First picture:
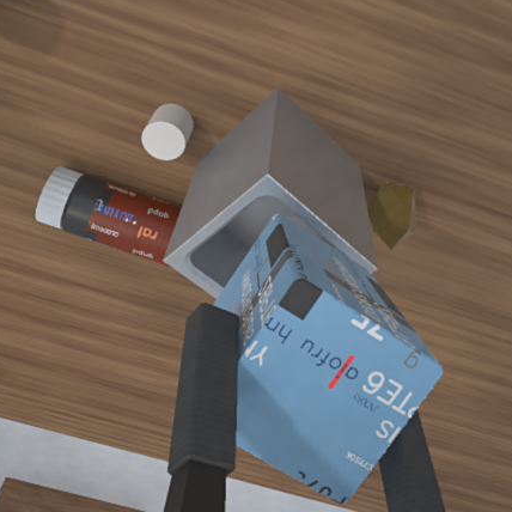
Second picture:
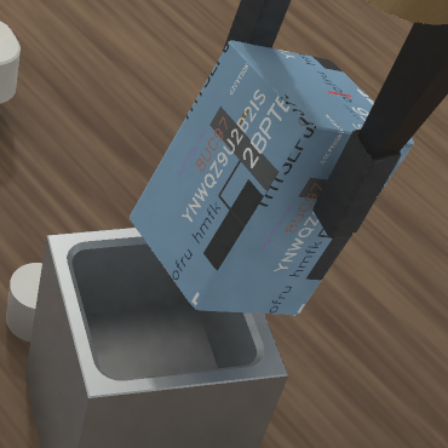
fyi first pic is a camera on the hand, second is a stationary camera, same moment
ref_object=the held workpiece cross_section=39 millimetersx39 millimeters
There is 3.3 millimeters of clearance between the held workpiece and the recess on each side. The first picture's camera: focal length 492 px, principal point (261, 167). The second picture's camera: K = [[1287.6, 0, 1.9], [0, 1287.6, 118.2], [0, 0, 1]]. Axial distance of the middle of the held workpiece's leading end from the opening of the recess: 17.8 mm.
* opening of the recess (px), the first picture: (268, 265)
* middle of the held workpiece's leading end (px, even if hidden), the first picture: (292, 289)
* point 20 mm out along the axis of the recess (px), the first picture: (264, 306)
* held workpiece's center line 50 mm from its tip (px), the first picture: (315, 371)
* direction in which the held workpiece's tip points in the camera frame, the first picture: [-0.05, -0.14, 0.99]
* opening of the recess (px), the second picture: (163, 302)
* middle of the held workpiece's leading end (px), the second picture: (212, 265)
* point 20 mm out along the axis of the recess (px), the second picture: (174, 258)
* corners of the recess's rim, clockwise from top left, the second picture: (68, 247), (216, 234), (263, 360), (104, 377)
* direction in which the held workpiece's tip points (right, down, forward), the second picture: [-0.40, 0.81, 0.44]
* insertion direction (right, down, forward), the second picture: [-0.07, 0.70, 0.71]
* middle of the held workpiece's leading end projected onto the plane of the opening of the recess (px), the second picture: (201, 304)
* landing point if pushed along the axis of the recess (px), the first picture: (293, 253)
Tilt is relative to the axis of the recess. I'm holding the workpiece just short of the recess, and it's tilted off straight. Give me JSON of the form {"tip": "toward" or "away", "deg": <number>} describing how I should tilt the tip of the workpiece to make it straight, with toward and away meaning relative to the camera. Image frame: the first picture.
{"tip": "toward", "deg": 24}
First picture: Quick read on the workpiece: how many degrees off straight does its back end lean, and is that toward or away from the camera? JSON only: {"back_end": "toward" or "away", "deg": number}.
{"back_end": "toward", "deg": 24}
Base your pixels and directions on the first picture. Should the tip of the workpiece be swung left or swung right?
It should be swung right.
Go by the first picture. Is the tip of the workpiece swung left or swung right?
It's swung left.
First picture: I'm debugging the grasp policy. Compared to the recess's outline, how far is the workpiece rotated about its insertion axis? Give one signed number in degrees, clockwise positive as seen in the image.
-11°
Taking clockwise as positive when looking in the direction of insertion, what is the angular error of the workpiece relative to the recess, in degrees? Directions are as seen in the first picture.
-11°
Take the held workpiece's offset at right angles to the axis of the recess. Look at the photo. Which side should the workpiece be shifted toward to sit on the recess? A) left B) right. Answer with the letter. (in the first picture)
A
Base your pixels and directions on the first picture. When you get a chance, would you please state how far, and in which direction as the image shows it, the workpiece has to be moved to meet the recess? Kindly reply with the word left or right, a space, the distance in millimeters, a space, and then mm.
left 8.8 mm
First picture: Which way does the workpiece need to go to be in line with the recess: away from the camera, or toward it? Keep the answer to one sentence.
It needs to go away from the camera.
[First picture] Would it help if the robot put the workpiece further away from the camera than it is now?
Yes
